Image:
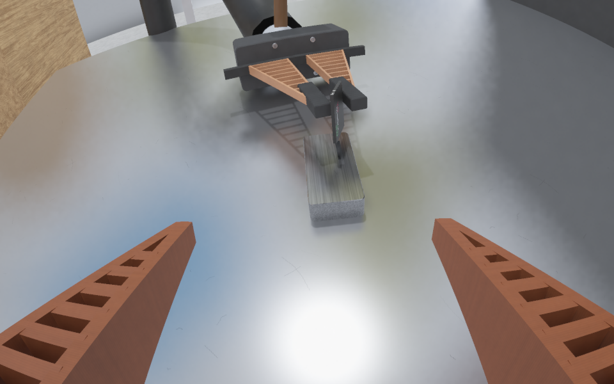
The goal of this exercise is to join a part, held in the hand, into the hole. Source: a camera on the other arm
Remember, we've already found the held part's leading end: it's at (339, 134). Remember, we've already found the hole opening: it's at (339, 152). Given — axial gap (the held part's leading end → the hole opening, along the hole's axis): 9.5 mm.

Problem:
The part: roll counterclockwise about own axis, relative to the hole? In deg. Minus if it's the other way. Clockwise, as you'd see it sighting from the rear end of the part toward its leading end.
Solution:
-19

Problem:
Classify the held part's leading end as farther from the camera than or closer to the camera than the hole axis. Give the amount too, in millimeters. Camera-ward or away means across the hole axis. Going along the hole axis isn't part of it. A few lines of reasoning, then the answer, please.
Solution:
Leading end at (339, 134), hole at (339, 152)
Gap along the axis ≈ 9.5 mm
Pushed straight in, it lands at (339, 146)
Its miss has a component of 5.8 px farther from the camera
Scale that way ≈ 0.92 px/mm
Offset = 5.8 / 0.92 = 6.3 mm
Answer: farther, 6.3 mm

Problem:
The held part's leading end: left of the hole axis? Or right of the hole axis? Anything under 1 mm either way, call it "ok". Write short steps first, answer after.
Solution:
Leading end at (339, 134), hole at (339, 152)
Gap along the axis ≈ 9.5 mm
Pushed straight in, it lands at (339, 146)
Its miss has a component of 0.3 px right
Scale that way ≈ 1.55 px/mm
Offset = 0.3 / 1.55 = 0.2 mm
Answer: ok

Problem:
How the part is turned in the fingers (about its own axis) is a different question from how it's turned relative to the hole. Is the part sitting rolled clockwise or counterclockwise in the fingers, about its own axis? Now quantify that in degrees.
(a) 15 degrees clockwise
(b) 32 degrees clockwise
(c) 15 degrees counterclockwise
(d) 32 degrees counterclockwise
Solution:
b

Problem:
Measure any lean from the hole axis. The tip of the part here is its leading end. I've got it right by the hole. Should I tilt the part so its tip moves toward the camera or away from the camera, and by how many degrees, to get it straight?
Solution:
Tip away from the camera, 5°

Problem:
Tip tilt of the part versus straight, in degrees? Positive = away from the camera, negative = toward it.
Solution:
-5°
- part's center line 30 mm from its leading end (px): (336, 90)
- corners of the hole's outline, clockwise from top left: (334, 141), (339, 140), (344, 164), (339, 164)
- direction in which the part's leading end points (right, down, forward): [0.09, 0.79, 0.61]
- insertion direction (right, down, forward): [0.09, 0.73, 0.68]
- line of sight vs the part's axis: 61 degrees
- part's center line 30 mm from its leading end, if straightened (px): (336, 92)
